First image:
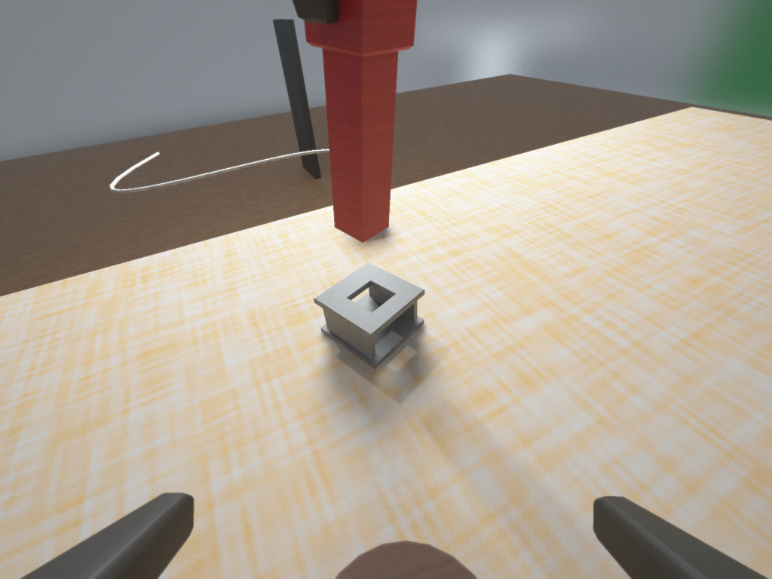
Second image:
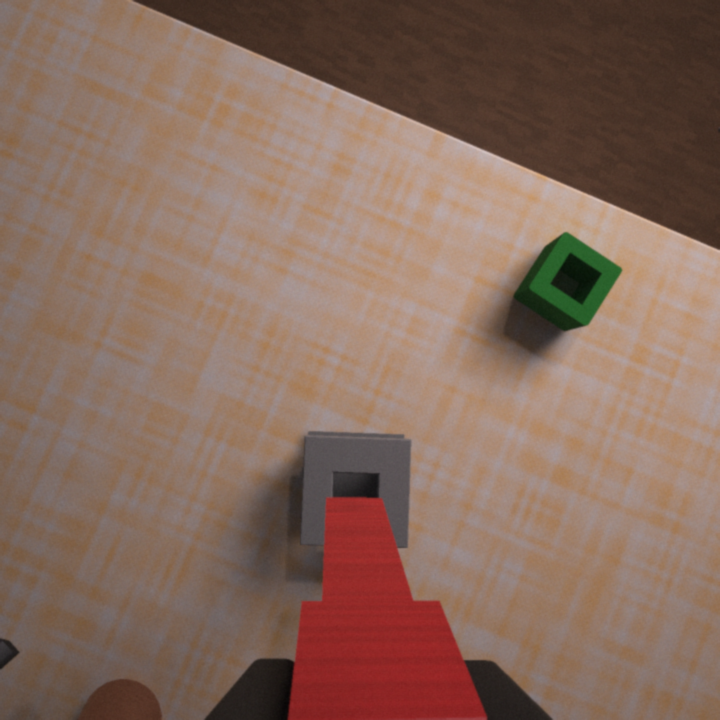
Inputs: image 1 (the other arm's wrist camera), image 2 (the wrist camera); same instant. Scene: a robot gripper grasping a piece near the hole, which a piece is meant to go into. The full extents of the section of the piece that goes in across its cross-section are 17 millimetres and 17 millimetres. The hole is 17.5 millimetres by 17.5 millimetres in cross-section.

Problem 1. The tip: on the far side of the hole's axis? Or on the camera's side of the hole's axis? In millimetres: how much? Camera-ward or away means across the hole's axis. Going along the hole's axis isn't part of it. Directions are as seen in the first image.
camera's side, 1.2 mm
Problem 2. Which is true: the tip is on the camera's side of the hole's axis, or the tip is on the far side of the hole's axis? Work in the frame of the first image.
camera's side
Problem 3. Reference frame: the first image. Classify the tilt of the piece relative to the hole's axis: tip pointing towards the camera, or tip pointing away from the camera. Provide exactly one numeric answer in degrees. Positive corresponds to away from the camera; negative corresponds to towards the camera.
4
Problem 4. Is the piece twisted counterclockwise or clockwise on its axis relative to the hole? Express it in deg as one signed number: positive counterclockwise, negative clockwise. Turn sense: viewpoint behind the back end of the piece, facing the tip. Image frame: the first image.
1
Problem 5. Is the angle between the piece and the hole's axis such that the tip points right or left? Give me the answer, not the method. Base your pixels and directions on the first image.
left
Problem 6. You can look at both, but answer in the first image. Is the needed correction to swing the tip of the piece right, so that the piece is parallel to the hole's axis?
yes
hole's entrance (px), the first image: [371, 295]
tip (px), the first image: [361, 227]
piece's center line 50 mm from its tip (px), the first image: [361, 104]
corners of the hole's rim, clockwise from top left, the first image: [347, 297], [370, 281], [394, 293], [371, 312]
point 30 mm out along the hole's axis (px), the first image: [366, 247]
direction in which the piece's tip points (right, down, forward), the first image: [-0.04, 0.73, 0.68]
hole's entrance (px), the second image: [354, 496]
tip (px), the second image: [353, 525]
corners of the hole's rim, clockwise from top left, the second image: [333, 473], [378, 474], [376, 520], [331, 519]
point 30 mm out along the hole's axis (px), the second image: [357, 515]
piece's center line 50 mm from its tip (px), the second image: [363, 613]
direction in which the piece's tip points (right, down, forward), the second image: [-0.05, -0.04, 1.00]
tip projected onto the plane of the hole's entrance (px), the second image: [350, 497]
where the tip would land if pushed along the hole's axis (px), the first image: [369, 297]
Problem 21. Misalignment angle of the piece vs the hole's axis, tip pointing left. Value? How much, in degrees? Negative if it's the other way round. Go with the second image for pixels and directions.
1
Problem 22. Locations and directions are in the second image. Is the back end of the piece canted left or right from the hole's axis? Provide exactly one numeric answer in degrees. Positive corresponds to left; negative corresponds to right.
-1
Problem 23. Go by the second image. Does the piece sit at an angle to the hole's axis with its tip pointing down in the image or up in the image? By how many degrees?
up, 6 degrees
